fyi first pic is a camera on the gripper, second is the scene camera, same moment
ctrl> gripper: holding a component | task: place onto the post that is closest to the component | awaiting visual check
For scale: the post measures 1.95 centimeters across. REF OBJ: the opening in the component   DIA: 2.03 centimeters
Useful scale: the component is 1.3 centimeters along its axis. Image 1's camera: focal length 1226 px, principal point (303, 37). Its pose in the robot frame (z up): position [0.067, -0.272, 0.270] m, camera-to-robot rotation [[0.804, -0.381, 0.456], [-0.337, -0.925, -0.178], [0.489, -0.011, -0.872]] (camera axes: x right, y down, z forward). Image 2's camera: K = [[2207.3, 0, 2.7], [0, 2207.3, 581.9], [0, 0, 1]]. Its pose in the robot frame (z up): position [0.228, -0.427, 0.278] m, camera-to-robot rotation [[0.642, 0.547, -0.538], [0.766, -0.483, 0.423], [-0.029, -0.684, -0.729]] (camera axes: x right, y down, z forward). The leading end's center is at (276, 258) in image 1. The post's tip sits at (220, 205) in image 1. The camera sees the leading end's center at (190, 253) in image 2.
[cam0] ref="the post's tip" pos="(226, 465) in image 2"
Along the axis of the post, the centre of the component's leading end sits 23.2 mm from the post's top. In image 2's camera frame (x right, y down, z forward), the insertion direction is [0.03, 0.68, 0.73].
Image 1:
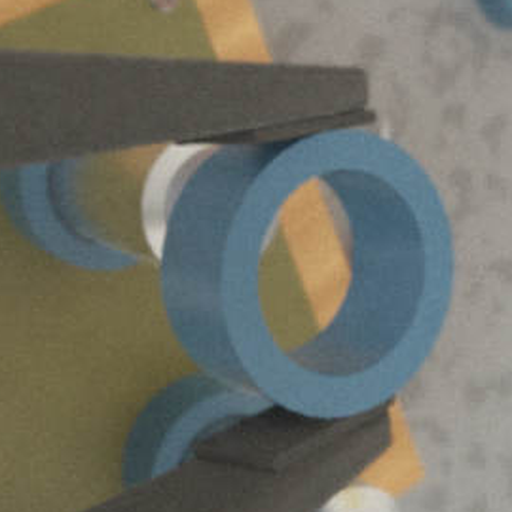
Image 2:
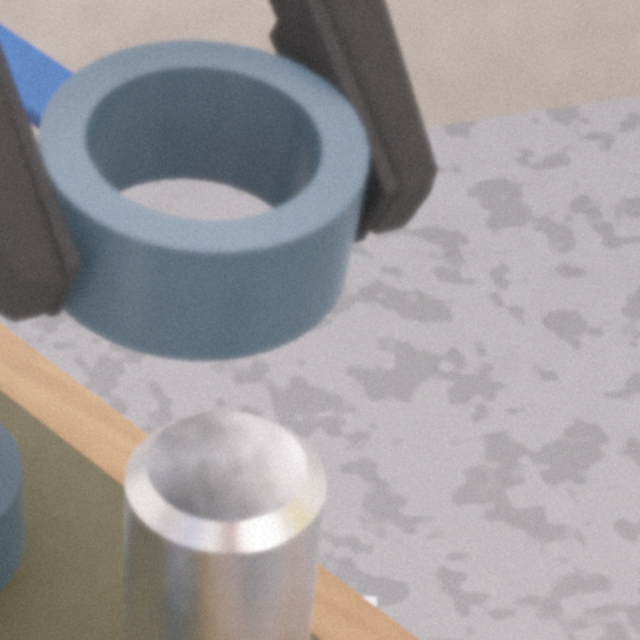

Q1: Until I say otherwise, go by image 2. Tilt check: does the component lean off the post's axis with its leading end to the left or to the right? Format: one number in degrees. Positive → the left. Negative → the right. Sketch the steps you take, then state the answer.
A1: Leading end at (190, 253)
10 mm back along its center line: (200, 165)
If it were straight, that would be at (194, 161)
The difference has a component of 6.8 px to the right
At about 11.65 px/mm, that's 6.8 / 11.65 = 0.6 mm
Its rear end leans asin(0.6 / 10) = 3° that way, so its leading end points to the left
Answer: +3
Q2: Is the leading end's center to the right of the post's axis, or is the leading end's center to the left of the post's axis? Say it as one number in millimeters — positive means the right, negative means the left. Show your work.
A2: Leading end at (190, 253), post at (226, 465)
Gap along the axis ≈ 23.2 mm
Pushed straight on, it lands at (182, 442)
Its miss has a component of 44.9 px to the left
Scale that way ≈ 10.39 px/mm
Offset = 44.9 / 10.39 = 4.3 mm
Answer: -4.3
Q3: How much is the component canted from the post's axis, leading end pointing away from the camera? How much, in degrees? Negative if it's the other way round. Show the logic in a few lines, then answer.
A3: Leading end at (190, 253)
10 mm back along its center line: (200, 165)
If it were straight, that would be at (194, 161)
The difference has a component of 3.8 px nearer to the camera
At about 6.97 px/mm, that's 3.8 / 6.97 = 0.5 mm
Its rear end leans asin(0.5 / 10) = 3° that way, so its leading end points further from the camera
Answer: +3
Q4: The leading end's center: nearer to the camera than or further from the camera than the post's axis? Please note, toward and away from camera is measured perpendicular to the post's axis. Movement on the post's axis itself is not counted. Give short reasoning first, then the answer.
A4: Image 2: leading end at (190, 253), post at (226, 465)
Image 1: leading end at (276, 258), post at (220, 205)
Let g be the gap along the axis, d the offset away from image 2's camera, and s the offset to the right in image 2
s ≈ -4.3 mm
In image 2 it looks 18.8 mm out along the axis: 0.72 g + 0.69 d + 0.01 s = 18.8
In image 1 it looks 7.2 mm out along the axis: 0.44 g - 0.89 d + 0.1 s = 7.2
Solving: g = 23.3 mm, d = 3.0 mm
Answer: Further
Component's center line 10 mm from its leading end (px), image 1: (329, 269)
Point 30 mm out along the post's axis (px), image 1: (344, 237)
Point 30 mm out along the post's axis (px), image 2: (241, 214)
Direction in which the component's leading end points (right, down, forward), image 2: [-0.02, 0.64, 0.77]
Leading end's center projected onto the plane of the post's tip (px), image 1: (188, 231)
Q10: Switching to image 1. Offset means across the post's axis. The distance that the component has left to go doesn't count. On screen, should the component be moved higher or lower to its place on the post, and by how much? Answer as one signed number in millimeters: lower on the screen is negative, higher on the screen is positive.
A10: +4.0 mm
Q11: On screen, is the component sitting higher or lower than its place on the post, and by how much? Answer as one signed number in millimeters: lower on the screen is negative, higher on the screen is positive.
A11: -4.0 mm
